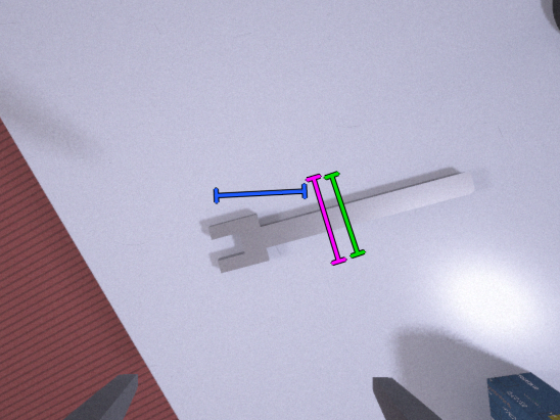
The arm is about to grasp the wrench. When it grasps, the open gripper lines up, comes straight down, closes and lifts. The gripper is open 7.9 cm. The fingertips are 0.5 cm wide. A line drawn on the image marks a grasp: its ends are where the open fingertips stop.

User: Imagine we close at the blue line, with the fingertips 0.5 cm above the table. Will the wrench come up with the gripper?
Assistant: No
